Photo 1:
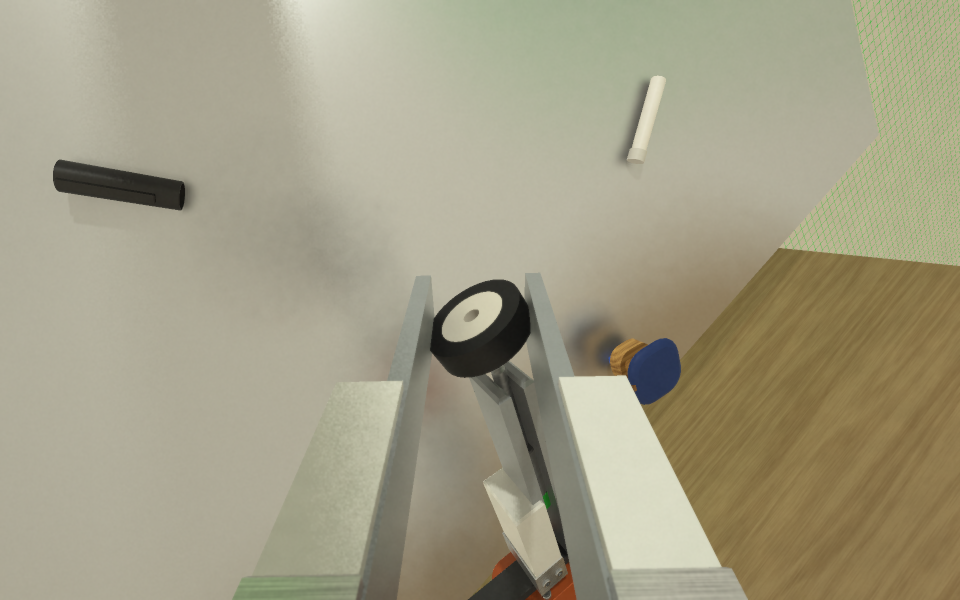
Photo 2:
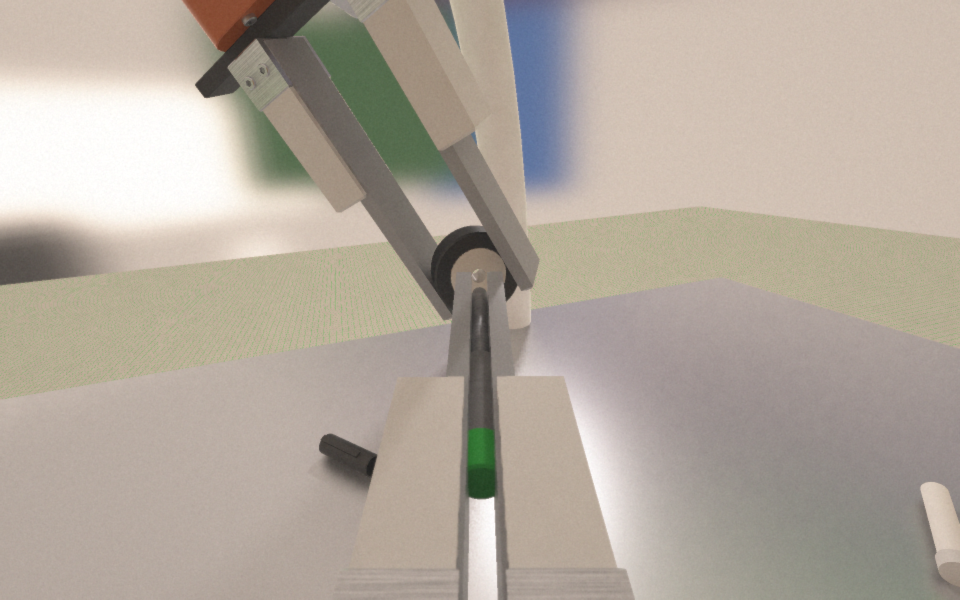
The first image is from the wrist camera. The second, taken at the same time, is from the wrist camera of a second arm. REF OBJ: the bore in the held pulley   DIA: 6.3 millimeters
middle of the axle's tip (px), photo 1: (496, 366)
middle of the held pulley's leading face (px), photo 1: (487, 337)
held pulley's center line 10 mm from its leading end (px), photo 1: (473, 318)
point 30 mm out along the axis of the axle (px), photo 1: (476, 302)
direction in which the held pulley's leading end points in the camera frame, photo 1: [0.49, 0.71, 0.50]
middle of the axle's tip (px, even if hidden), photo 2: (479, 292)
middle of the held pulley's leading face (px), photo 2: (478, 275)
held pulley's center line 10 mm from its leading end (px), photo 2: (473, 268)
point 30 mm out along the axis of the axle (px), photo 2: (479, 261)
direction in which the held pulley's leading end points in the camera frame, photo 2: [0.23, 0.40, -0.89]
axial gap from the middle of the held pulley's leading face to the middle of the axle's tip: 14.5 mm
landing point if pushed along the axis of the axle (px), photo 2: (479, 291)
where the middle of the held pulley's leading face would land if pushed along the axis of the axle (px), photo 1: (496, 367)
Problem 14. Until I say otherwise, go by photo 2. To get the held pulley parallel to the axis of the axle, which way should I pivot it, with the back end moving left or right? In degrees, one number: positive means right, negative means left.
14
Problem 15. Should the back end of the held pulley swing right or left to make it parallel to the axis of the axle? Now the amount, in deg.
right, 14 degrees
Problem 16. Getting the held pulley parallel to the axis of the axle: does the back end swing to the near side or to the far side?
near side
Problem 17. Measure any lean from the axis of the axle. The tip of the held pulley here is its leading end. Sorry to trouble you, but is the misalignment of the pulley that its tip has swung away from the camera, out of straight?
No
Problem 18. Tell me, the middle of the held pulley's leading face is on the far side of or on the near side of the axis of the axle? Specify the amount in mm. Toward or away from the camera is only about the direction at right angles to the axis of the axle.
near side, 0.2 mm
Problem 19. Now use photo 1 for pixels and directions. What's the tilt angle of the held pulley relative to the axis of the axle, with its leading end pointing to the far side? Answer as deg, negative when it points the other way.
1
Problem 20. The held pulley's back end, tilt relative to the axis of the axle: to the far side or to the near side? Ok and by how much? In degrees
near side, 1 degree
